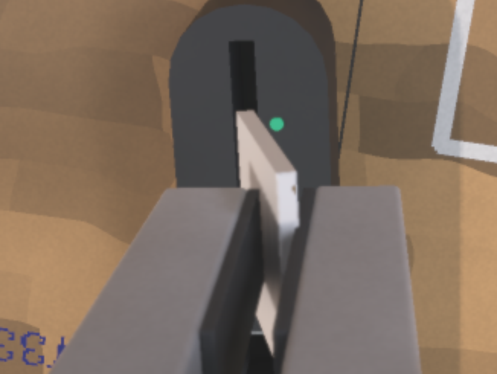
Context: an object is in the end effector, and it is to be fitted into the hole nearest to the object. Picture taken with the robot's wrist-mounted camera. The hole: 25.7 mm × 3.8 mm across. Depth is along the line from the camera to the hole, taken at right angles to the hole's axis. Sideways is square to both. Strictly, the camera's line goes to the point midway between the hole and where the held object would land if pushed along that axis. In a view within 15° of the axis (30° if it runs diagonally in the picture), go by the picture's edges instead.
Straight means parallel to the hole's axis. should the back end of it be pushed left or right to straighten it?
left
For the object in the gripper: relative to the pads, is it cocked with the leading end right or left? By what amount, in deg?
Left, 15°
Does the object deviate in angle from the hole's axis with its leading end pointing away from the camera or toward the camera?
Away
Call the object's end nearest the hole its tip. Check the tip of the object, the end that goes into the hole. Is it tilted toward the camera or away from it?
Away from it
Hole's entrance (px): (245, 123)
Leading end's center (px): (249, 202)
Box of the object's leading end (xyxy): [236, 110, 262, 290]
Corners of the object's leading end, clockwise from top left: (236, 111), (252, 110), (262, 288), (246, 290)
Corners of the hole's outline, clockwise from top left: (228, 40), (254, 40), (262, 203), (238, 203)
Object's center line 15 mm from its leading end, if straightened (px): (234, 247)
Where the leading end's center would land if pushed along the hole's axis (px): (272, 132)
